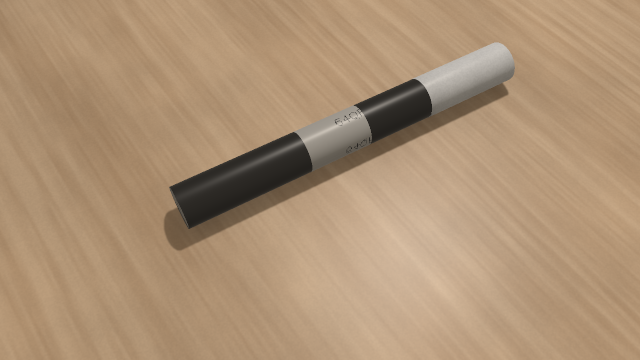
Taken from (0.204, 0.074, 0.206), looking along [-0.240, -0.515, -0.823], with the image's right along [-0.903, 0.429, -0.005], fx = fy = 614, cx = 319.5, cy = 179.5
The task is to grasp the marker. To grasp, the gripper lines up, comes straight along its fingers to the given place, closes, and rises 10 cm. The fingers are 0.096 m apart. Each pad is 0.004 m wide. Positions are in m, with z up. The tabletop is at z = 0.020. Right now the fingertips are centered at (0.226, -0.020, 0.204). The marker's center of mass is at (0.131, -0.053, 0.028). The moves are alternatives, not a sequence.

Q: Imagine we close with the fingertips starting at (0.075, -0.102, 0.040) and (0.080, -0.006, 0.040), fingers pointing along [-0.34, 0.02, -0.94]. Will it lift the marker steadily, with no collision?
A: No.

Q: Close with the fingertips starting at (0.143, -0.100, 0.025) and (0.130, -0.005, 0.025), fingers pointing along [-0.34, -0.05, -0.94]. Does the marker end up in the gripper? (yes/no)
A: yes

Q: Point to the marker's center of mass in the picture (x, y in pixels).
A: (354, 128)

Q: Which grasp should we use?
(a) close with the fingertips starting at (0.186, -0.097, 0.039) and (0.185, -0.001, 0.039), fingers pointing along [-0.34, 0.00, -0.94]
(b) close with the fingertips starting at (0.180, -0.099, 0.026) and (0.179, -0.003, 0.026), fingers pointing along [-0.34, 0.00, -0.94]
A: (b)

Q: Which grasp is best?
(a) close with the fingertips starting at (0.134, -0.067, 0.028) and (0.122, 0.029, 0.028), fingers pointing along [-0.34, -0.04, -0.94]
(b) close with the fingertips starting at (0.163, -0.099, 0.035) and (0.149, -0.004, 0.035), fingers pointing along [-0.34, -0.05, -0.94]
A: (a)

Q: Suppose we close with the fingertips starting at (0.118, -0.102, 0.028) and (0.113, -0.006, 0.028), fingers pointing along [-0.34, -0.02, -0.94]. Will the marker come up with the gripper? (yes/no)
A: yes

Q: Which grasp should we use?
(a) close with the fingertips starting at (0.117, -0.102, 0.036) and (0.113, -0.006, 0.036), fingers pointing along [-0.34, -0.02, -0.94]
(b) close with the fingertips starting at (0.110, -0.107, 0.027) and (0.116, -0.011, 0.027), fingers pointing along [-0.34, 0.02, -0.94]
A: (b)

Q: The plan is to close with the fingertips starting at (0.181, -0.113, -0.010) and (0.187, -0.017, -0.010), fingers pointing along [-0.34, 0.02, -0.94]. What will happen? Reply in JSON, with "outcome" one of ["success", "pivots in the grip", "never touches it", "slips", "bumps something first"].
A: {"outcome": "bumps something first"}

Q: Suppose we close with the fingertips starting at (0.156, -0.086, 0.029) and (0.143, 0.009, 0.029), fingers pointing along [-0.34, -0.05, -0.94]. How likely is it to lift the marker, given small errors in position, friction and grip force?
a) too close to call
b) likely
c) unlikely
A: a
